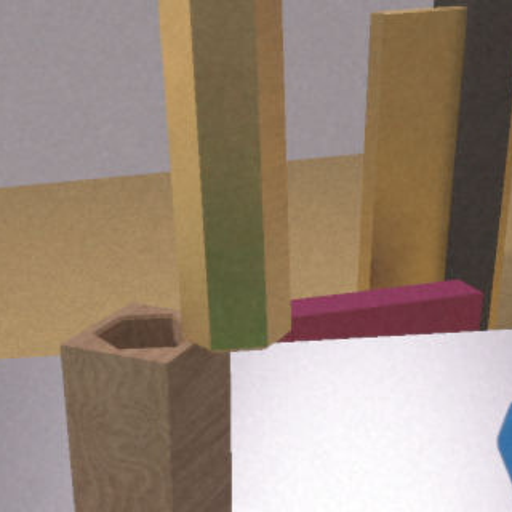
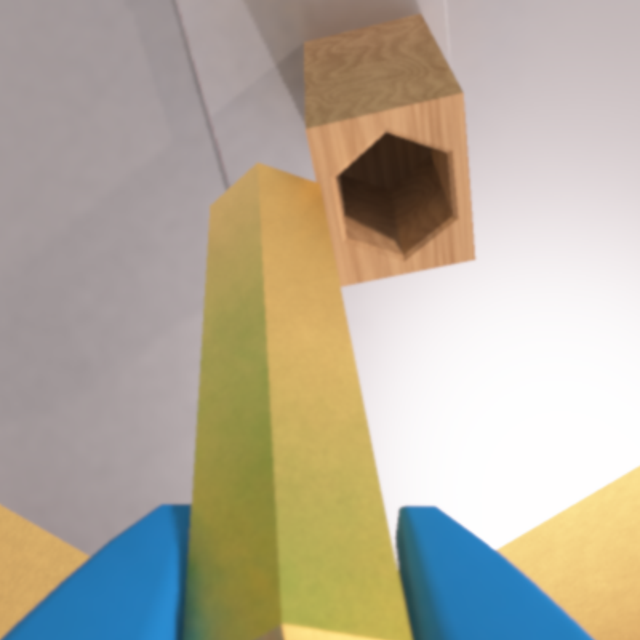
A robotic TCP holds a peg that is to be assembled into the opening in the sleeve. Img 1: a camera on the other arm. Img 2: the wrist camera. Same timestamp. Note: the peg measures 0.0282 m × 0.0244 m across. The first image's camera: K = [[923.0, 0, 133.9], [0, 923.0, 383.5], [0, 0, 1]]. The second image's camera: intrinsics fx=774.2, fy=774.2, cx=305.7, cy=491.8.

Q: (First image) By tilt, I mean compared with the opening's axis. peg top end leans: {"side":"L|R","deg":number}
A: {"side":"L","deg":2}

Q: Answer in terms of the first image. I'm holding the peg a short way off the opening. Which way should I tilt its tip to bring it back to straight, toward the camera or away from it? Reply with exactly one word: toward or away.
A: away

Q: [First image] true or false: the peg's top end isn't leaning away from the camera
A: false

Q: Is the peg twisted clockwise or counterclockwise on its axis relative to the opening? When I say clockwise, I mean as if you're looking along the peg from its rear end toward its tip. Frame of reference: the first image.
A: clockwise

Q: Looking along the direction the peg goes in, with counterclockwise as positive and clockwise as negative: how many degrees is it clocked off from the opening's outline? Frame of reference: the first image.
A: -2°

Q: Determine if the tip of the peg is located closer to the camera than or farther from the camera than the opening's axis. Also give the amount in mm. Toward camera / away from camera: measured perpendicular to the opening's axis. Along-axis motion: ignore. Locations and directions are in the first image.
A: closer, 14.7 mm

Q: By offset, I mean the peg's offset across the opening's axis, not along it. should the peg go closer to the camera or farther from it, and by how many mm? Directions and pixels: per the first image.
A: farther from the camera, 14.7 mm
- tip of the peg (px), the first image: (237, 337)
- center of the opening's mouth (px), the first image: (147, 330)
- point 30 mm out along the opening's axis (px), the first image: (141, 224)
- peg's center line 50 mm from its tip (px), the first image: (227, 141)
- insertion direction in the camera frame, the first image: [0.05, 0.91, 0.40]
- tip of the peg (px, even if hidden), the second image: (271, 223)
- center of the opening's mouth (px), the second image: (395, 198)
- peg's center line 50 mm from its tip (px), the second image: (280, 342)
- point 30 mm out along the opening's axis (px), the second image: (409, 259)
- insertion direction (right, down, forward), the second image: [-0.01, -0.67, 0.74]
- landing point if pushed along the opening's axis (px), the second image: (271, 218)
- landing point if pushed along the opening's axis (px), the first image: (237, 347)

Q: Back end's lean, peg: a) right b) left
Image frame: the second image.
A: a

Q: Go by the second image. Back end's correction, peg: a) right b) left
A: b
